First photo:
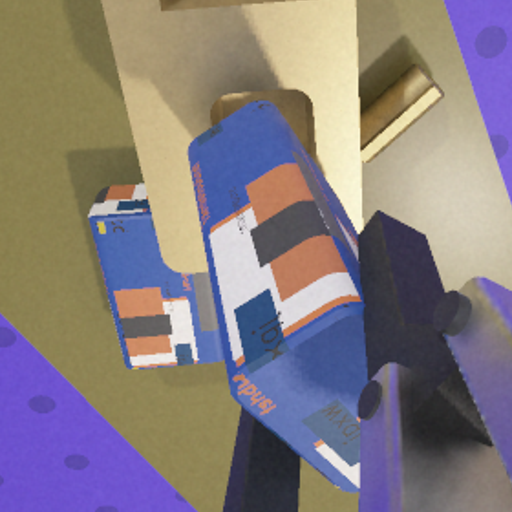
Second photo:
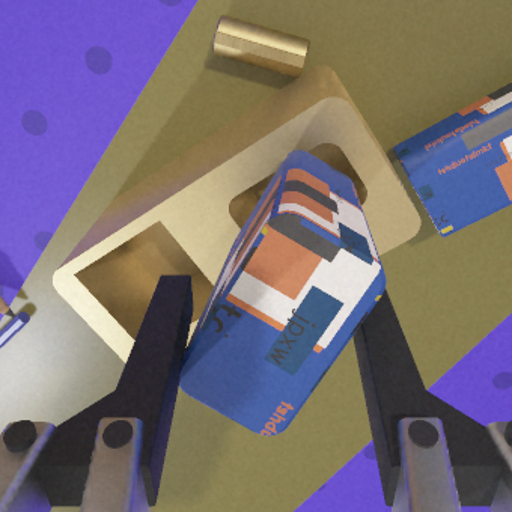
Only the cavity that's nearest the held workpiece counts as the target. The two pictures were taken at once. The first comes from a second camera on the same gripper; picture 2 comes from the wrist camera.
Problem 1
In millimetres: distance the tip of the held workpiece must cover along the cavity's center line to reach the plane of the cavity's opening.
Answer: 11 mm
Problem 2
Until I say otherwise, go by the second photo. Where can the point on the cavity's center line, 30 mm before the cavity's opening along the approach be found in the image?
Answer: [298, 241]
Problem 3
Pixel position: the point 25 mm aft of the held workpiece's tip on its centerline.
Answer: [288, 243]
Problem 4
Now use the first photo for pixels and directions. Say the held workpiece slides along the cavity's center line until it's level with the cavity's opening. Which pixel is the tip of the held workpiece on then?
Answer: [267, 161]
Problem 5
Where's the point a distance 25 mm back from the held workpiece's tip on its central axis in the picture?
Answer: [288, 233]
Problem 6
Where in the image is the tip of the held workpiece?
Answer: [268, 179]
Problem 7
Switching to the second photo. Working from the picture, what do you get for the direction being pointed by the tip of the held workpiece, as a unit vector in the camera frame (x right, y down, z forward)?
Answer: [0.08, -0.23, 0.97]
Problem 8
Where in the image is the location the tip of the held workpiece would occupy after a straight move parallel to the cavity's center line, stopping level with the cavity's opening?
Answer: [291, 205]
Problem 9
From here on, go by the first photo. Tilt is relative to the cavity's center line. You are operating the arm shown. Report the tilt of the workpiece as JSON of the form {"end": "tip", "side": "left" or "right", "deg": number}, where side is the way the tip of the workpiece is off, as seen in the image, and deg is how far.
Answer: {"end": "tip", "side": "left", "deg": 9}
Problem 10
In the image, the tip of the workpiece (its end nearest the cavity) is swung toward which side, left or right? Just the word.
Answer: left
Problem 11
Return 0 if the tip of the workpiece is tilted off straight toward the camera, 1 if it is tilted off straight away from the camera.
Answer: 0
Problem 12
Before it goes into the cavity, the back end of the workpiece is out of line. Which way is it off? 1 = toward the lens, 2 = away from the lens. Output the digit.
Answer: 2
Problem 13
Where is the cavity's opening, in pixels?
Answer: [268, 168]
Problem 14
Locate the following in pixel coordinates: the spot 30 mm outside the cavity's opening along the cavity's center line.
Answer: [272, 226]
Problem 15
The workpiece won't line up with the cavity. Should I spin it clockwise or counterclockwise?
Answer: Spin it 26° clockwise.
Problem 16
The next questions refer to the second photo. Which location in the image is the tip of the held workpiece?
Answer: [292, 218]
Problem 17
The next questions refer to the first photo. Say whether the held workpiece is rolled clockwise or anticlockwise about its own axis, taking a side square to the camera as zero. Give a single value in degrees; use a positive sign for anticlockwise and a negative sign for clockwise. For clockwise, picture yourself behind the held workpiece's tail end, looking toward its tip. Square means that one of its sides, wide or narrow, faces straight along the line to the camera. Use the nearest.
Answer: 14
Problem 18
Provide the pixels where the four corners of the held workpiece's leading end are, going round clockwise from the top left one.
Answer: [184, 147], [264, 95], [342, 208], [272, 252]
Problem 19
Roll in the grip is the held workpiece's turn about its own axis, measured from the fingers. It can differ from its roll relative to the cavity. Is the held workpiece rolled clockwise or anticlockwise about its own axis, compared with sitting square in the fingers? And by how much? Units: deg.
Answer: 30° clockwise
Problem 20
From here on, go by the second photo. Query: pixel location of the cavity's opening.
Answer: [297, 202]
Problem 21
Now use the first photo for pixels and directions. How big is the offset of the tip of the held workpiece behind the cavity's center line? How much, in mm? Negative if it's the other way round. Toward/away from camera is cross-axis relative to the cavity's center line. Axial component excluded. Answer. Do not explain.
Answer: -2
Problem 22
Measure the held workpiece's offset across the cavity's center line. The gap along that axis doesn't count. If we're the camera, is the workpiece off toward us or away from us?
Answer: toward us
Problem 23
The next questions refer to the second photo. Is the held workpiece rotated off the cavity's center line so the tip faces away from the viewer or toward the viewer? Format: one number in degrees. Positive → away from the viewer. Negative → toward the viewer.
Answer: 9
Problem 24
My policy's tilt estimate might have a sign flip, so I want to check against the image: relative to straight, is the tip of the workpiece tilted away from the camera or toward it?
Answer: The tip is tilted away from the camera.
